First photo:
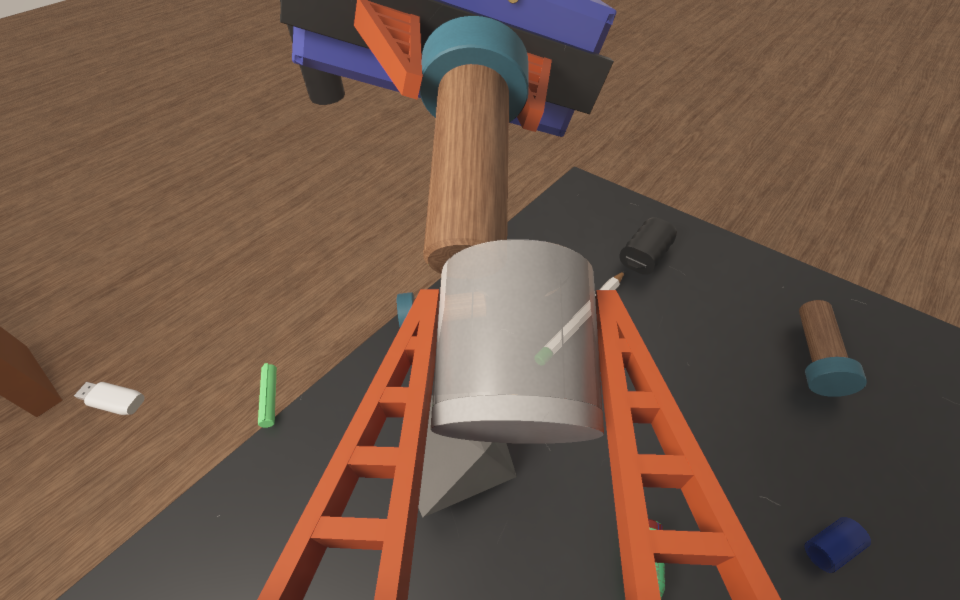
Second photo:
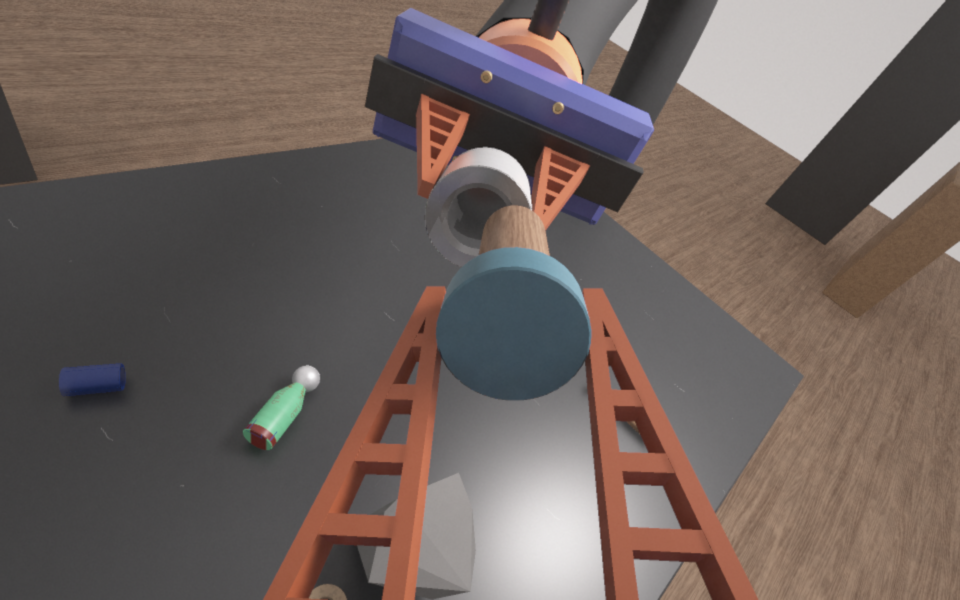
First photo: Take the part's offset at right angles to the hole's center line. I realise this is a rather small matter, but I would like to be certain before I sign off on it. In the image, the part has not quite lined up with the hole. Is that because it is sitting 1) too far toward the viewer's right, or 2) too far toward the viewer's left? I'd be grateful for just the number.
2
